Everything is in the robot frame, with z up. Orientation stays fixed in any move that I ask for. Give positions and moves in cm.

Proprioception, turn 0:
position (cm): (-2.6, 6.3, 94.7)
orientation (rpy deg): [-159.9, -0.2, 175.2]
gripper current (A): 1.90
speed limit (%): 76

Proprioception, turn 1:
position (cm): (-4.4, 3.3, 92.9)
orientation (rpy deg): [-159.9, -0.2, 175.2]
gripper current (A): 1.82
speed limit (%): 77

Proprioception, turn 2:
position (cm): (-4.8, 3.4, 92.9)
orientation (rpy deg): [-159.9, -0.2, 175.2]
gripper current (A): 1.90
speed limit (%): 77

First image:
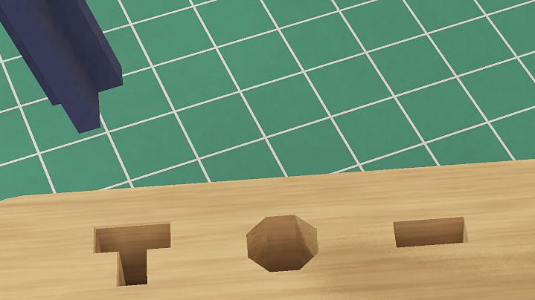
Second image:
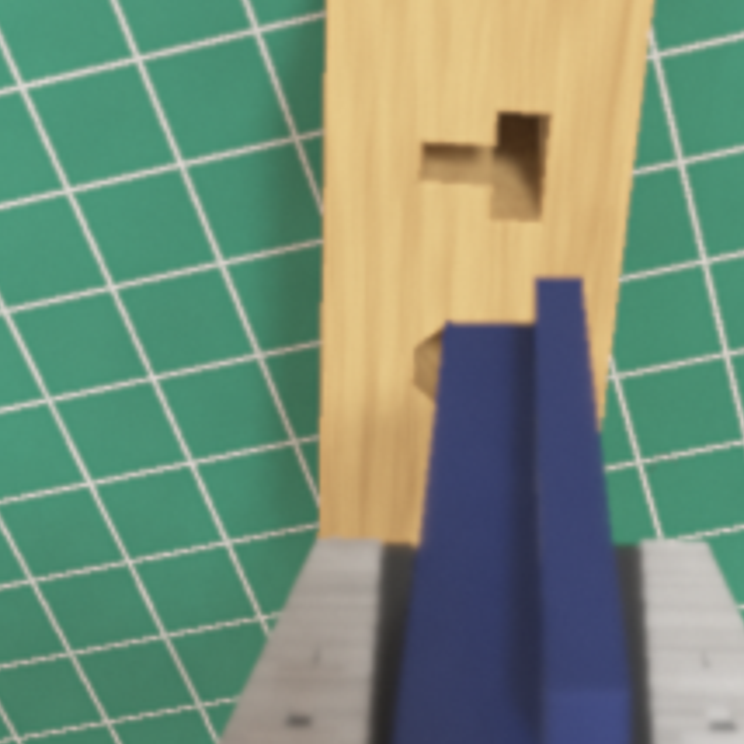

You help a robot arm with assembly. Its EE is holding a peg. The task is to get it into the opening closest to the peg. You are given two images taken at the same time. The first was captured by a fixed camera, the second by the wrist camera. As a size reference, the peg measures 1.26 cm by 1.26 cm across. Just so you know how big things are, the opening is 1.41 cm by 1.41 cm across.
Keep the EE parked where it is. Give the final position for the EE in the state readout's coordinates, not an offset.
(-4.8, 3.4, 92.9)
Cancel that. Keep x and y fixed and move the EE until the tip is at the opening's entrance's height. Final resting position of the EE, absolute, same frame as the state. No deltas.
(-4.8, 3.4, 89.2)
